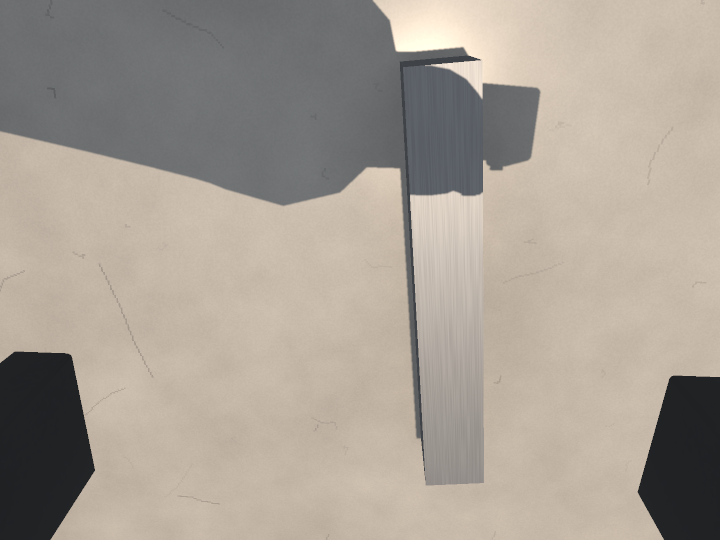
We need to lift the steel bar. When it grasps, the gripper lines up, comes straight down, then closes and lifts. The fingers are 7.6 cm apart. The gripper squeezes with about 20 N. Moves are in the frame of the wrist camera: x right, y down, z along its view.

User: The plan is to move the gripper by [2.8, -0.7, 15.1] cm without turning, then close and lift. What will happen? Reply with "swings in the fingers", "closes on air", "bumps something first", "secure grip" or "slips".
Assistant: secure grip
